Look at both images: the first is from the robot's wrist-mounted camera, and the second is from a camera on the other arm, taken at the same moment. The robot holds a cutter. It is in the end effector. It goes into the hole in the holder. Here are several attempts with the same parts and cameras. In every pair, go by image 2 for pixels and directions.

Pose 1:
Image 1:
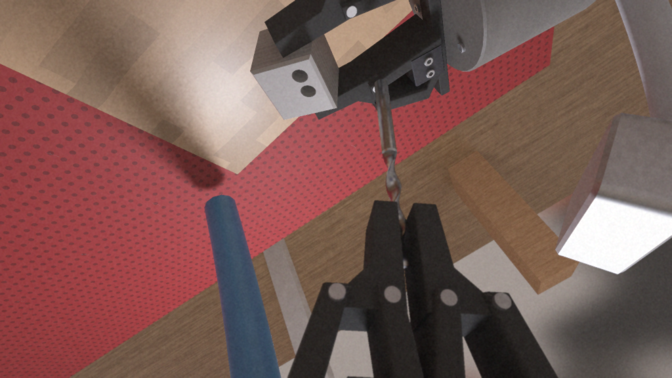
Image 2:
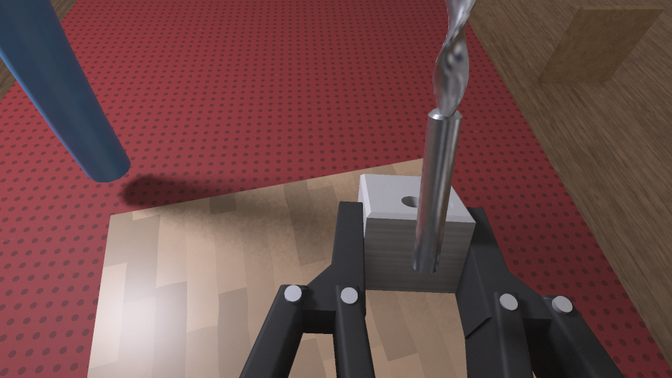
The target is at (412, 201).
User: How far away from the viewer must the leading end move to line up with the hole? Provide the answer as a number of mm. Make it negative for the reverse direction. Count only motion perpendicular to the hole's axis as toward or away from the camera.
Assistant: 33.2

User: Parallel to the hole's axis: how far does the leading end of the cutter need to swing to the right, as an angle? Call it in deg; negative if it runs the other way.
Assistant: -4

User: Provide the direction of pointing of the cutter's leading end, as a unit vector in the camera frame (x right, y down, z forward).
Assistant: [0.03, 0.86, 0.51]

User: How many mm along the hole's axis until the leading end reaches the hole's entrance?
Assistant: 1.4 mm

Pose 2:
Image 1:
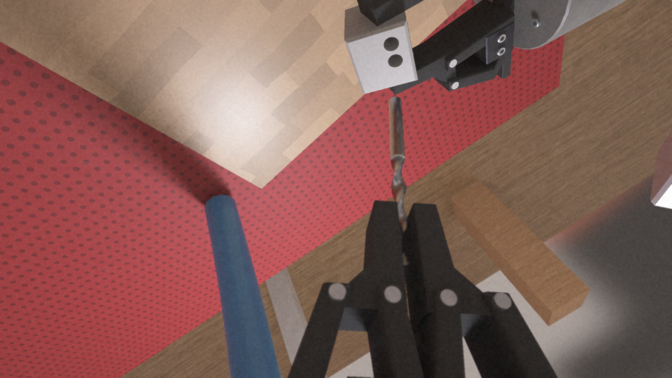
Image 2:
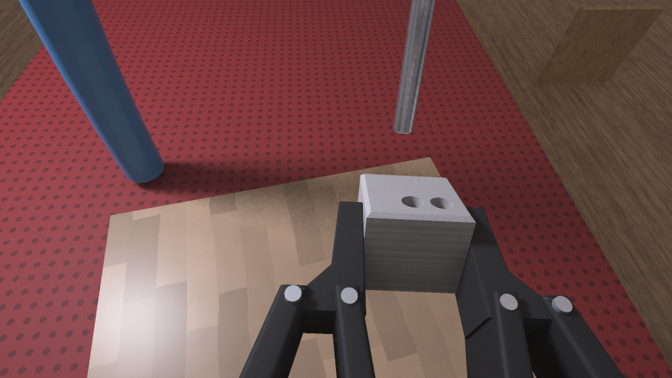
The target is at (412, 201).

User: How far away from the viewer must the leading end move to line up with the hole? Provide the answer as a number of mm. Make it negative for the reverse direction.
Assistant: -1.4

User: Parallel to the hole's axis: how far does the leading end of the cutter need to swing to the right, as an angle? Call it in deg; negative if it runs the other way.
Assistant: 1

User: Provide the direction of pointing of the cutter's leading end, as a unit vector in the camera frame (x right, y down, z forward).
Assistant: [-0.07, 0.90, 0.43]

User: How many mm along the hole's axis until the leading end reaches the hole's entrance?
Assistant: 22.2 mm

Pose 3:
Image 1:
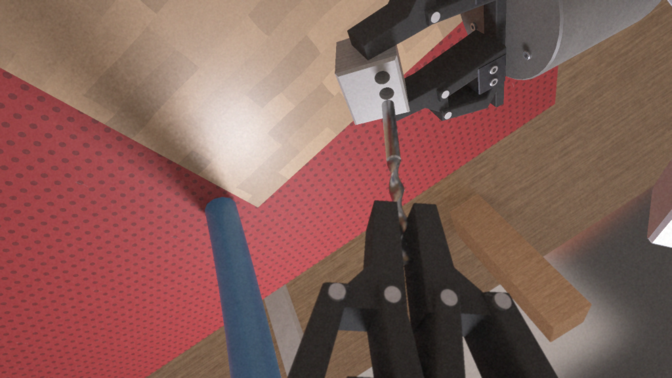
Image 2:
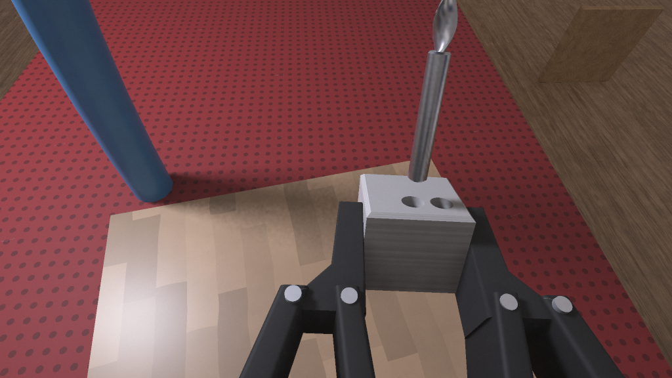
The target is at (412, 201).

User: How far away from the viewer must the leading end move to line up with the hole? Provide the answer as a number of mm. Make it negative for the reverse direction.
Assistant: 0.0

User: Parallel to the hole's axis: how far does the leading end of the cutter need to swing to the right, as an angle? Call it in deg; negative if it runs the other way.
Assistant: 0

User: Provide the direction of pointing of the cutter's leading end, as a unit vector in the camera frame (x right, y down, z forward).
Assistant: [-0.05, 0.88, 0.46]

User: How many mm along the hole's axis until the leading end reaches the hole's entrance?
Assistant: 8.2 mm

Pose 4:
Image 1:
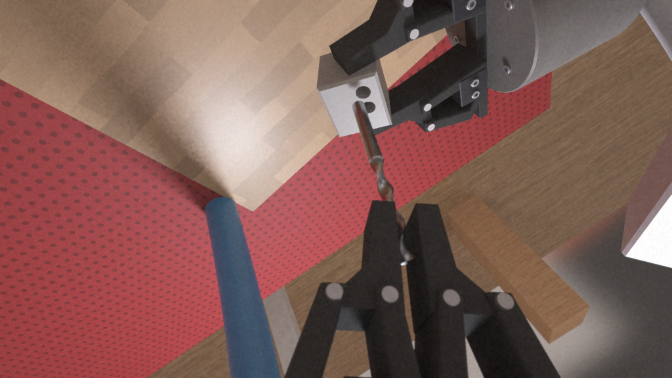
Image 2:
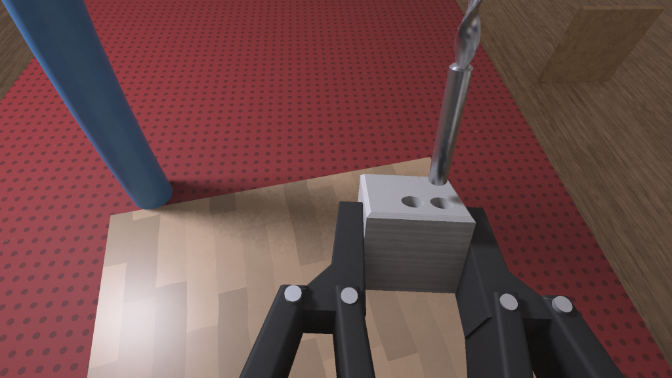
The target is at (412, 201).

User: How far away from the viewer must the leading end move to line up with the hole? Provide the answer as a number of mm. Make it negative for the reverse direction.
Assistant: -5.4

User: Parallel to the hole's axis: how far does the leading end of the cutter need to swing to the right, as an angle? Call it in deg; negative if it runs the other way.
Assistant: 0

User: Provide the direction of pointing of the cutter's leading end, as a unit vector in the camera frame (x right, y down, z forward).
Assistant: [0.01, 0.79, 0.62]

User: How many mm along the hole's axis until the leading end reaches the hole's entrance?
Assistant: 6.1 mm

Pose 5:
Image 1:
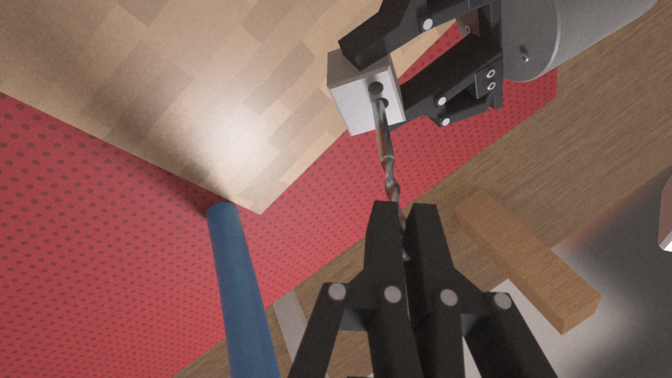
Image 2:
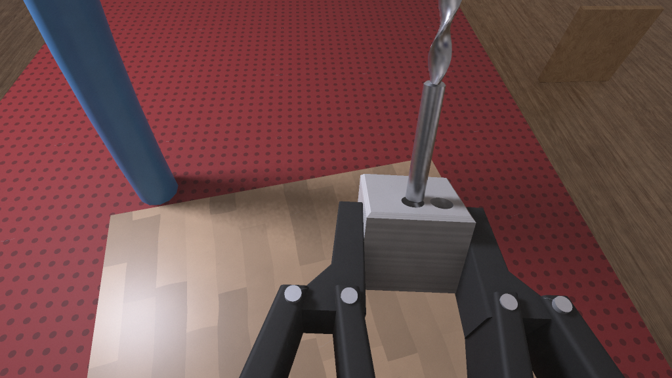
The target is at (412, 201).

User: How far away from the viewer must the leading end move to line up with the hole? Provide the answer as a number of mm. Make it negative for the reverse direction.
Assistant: -1.7

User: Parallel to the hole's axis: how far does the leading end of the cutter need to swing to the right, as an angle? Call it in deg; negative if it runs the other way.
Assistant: 0

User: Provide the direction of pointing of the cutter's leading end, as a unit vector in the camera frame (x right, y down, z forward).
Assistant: [-0.04, 0.87, 0.50]

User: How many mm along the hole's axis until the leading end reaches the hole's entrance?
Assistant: 0.2 mm

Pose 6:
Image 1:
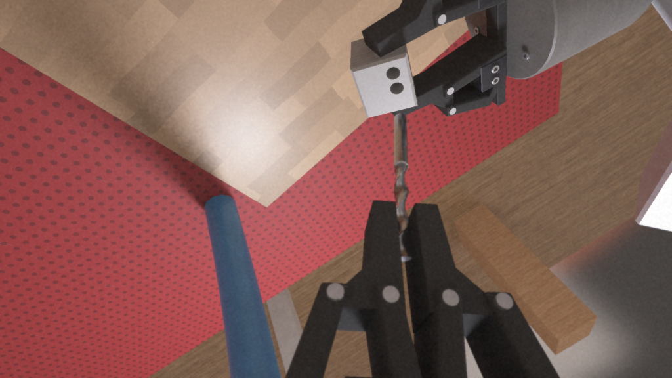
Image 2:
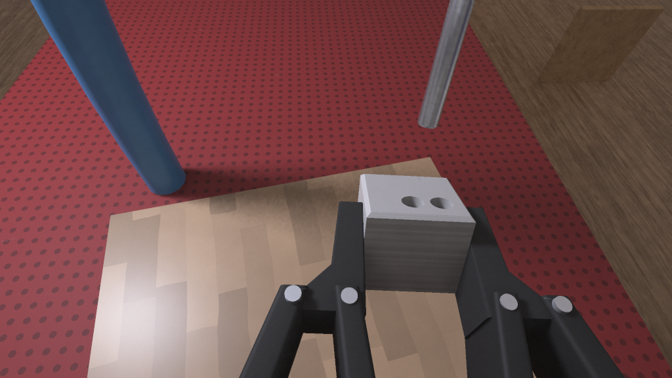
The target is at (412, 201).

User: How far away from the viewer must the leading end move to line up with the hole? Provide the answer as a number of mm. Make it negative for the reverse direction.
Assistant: 0.1

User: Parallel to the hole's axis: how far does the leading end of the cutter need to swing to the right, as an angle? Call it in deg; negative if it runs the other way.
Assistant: 5

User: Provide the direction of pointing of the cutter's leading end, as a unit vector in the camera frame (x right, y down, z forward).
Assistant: [-0.16, 0.89, 0.42]

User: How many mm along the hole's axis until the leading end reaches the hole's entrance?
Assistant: 25.2 mm
